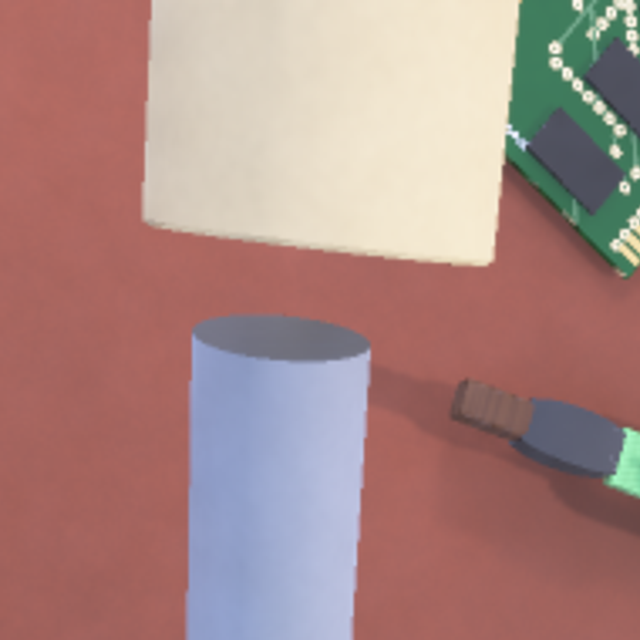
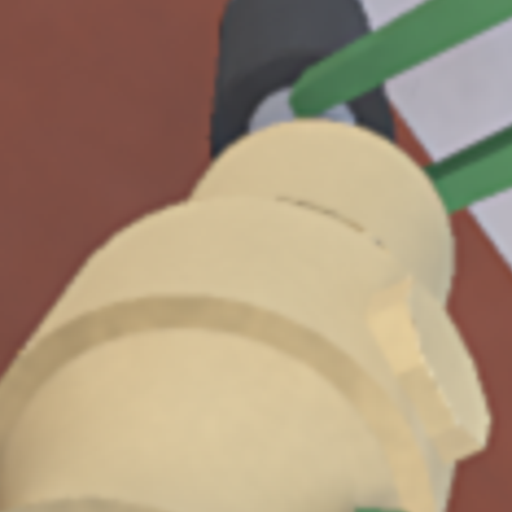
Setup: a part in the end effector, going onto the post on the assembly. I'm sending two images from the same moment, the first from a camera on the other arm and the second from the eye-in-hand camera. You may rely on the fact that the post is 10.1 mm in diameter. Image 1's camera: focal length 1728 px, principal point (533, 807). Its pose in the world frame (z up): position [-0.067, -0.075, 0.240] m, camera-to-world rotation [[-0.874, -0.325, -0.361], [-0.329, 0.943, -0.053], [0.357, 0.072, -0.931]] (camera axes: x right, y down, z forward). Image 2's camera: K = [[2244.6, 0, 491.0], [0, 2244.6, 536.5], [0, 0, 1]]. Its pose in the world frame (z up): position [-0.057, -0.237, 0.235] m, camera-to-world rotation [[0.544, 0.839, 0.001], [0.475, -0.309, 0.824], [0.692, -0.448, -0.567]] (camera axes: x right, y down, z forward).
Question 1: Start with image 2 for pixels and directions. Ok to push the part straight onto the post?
No. Swing the part's back end 9° right and 4° up in the image, pivoting on its leading end. Move the part 2.4 mm down in the image. Then guide it straight on.
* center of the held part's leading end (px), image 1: (319, 245)
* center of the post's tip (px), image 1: (281, 337)
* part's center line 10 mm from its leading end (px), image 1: (334, 48)
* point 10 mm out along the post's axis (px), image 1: (289, 153)
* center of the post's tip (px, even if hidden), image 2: (312, 264)
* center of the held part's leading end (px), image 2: (319, 251)
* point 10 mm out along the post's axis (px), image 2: (315, 301)
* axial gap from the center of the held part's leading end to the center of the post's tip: 5.6 mm
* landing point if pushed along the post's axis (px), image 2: (317, 231)
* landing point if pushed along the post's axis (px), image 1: (314, 347)
